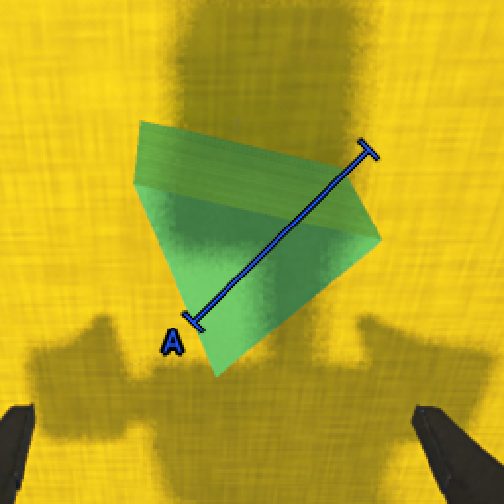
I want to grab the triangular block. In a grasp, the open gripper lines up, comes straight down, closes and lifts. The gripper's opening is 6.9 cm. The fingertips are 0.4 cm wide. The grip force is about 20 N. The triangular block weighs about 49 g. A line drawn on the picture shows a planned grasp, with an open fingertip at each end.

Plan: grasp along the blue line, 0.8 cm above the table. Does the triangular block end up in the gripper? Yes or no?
Yes
